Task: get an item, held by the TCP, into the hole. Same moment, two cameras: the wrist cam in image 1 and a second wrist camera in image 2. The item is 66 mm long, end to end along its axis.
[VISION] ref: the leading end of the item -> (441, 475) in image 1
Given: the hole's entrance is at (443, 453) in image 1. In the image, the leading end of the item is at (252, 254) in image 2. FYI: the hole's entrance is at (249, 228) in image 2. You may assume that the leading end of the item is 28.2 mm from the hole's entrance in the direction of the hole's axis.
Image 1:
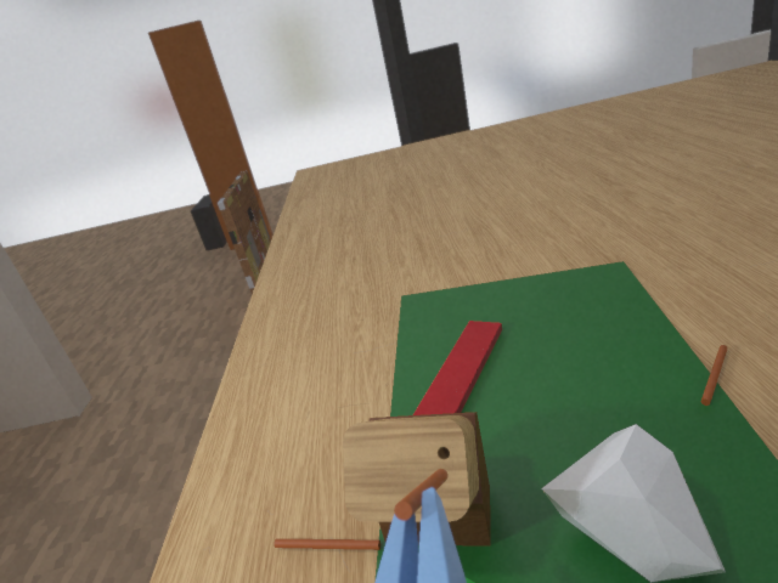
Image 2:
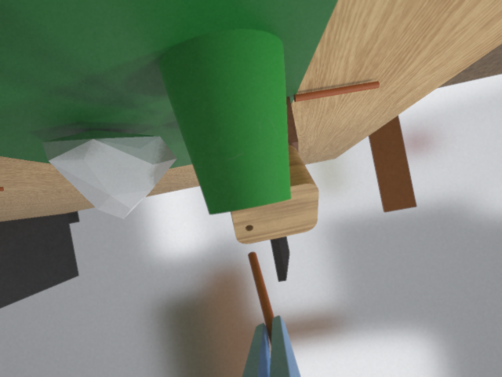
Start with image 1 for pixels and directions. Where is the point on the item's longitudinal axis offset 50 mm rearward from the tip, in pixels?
(415, 499)
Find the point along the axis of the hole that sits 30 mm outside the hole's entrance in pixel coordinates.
(432, 460)
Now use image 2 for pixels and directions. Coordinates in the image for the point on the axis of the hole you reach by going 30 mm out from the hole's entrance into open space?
(258, 262)
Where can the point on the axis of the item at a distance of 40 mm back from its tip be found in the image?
(267, 312)
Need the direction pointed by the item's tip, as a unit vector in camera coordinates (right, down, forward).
[-0.20, -0.60, 0.78]
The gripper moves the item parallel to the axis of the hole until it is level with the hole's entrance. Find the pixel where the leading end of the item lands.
(243, 222)
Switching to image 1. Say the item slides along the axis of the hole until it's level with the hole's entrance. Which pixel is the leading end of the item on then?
(451, 466)
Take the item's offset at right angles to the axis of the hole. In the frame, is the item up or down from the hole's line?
It's down from the line in the frame.
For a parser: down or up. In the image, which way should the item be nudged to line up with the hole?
up
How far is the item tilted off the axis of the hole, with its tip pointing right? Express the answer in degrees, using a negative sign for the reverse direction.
0
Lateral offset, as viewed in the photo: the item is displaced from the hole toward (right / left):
Right
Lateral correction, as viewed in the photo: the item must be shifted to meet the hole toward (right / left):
Left
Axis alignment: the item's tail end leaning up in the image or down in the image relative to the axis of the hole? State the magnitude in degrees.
down, 1°
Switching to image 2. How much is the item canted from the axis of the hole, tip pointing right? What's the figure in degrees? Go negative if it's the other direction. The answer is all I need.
-1
